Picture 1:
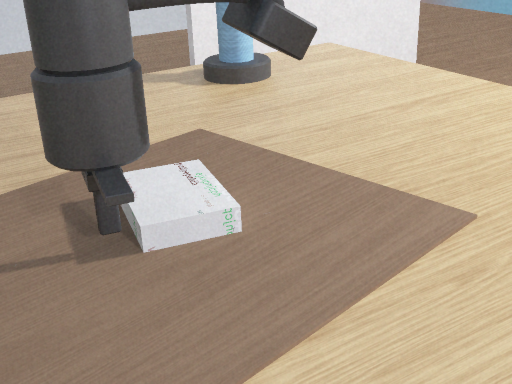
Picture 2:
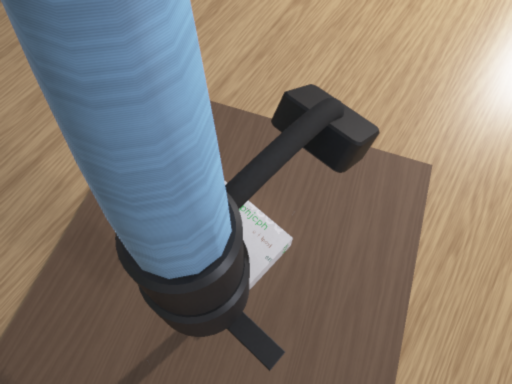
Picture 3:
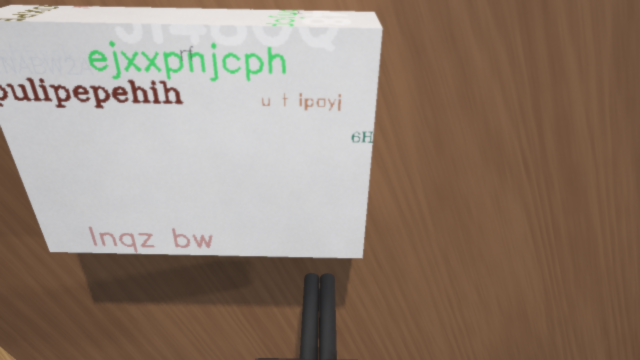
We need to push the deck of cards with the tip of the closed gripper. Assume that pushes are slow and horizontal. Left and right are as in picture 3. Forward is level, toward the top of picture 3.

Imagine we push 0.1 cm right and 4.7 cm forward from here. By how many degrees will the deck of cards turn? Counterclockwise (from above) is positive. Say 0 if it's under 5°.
27
